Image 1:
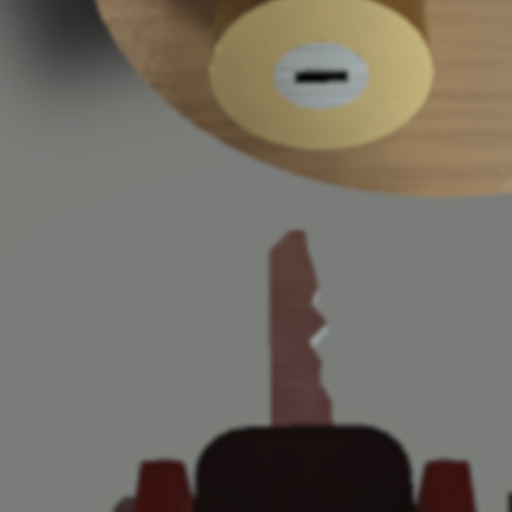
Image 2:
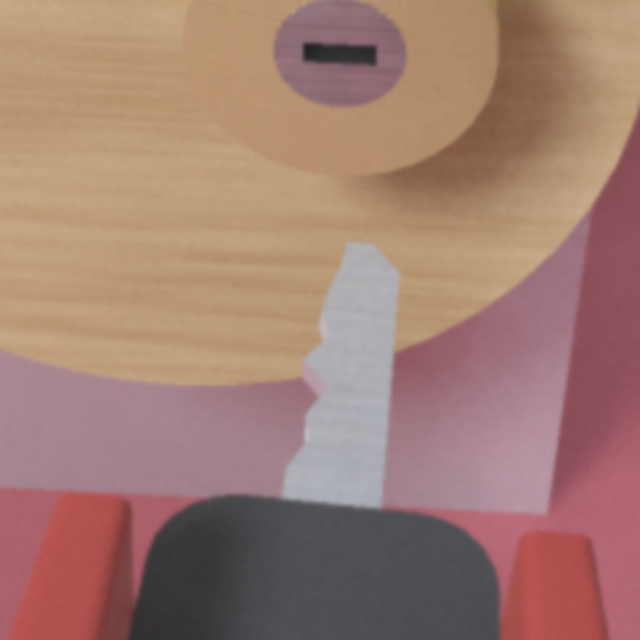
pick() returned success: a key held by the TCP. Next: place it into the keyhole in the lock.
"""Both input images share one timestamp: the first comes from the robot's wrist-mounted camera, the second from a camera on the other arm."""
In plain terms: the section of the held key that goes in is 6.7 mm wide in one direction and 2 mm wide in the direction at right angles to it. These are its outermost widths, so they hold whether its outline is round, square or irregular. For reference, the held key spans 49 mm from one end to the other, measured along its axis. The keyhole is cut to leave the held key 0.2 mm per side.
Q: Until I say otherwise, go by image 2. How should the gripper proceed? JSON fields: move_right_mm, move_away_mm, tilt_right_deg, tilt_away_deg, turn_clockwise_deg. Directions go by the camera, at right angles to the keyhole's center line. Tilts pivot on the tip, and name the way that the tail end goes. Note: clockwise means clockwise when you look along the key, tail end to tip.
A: {"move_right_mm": -3.2, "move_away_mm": 0.2, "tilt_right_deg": 1, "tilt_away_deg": 0, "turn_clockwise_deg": -3}
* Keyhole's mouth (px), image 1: (321, 76)
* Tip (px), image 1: (296, 235)
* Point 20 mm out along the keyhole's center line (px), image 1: (322, 187)
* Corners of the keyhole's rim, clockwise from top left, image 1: (294, 71), (347, 69), (347, 81), (295, 83)
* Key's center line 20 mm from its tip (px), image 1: (300, 379)
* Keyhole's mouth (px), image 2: (340, 53)
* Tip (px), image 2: (359, 252)
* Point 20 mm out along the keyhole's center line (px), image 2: (325, 190)
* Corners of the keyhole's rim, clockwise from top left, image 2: (302, 41), (377, 45), (376, 65), (302, 62)
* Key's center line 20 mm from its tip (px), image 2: (337, 443)
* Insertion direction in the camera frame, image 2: [0.03, -0.60, 0.80]
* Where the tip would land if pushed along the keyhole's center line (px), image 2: (373, 55)
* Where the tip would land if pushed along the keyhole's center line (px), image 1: (297, 77)
